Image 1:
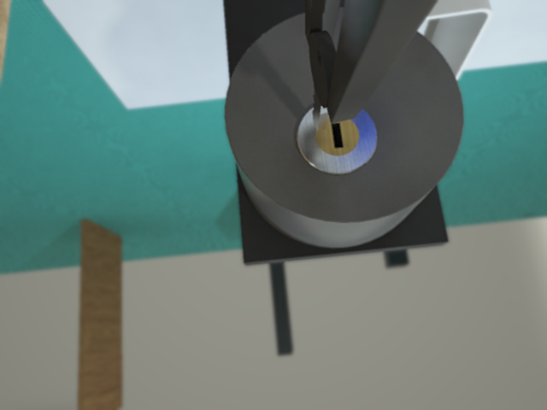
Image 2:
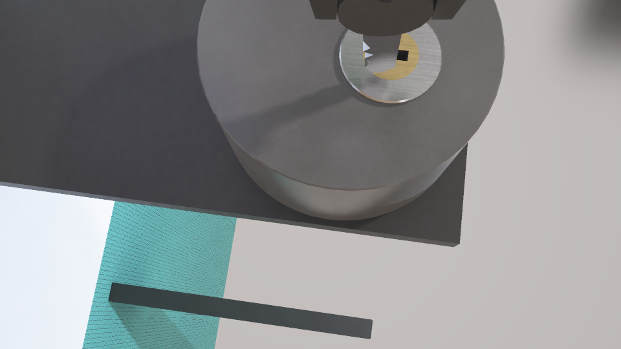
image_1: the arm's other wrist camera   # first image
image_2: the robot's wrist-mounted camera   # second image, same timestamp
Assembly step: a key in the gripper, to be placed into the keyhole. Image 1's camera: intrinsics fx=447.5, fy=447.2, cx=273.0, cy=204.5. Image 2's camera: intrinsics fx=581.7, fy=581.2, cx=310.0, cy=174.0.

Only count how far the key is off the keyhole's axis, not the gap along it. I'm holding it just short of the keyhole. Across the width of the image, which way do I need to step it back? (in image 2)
To the right.
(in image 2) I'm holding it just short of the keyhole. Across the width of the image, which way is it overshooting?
To the left.
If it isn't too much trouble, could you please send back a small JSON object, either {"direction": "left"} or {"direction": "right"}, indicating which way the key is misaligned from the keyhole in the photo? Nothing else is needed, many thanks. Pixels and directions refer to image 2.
{"direction": "left"}
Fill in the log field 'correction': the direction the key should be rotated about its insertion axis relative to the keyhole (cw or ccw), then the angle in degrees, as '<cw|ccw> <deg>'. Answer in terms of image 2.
cw 7
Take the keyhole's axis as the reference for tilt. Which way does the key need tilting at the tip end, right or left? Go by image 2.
Left
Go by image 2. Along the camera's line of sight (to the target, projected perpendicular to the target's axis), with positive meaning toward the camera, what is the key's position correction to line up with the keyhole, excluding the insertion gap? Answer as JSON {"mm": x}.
{"mm": -6.6}
